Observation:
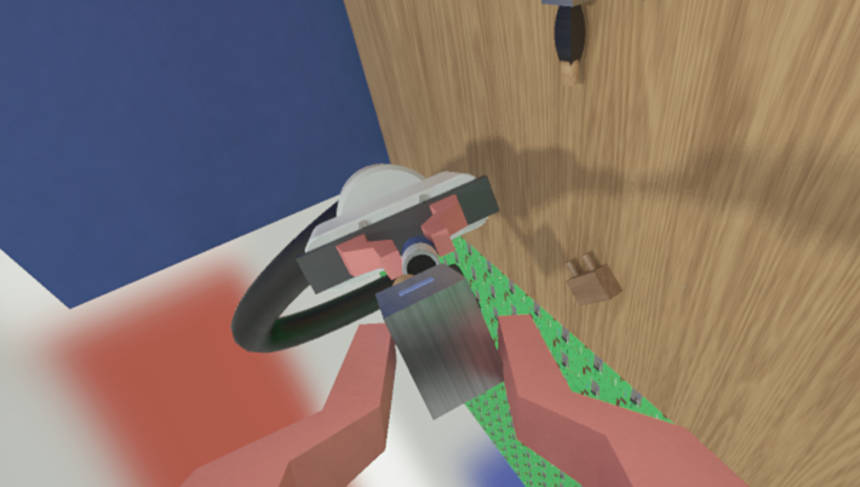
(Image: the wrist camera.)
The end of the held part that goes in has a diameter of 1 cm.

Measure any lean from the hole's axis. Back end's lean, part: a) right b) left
a

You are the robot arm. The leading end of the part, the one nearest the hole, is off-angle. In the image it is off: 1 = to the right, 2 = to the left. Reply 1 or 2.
2

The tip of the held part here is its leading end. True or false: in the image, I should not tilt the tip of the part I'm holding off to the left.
True

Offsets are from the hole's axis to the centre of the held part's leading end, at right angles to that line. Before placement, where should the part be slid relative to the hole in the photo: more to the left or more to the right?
It should be slid more to the right.

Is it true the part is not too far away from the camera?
No

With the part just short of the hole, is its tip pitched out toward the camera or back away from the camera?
Back away from the camera

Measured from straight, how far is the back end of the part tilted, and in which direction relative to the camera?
7°, toward the camera

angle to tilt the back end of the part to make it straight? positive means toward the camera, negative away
-7°
